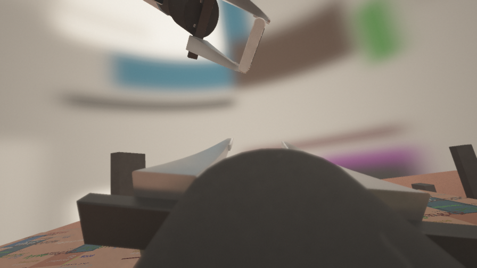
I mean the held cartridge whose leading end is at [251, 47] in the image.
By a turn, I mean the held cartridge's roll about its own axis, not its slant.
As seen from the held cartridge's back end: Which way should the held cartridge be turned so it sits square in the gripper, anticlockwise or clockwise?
anticlockwise
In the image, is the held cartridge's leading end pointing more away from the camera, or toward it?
toward
